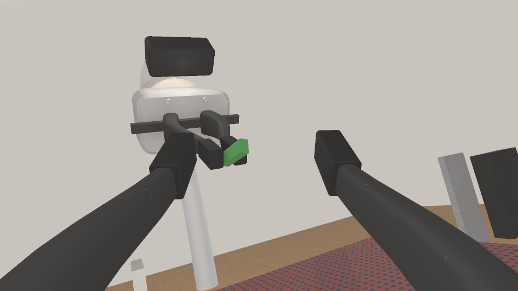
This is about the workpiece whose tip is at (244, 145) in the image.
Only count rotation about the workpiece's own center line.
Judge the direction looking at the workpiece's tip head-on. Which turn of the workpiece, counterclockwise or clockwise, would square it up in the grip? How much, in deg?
Counterclockwise, 13°
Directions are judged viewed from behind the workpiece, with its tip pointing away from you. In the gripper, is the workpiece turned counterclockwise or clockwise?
Counterclockwise
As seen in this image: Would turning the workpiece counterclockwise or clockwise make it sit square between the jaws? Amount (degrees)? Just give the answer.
Counterclockwise, 13°
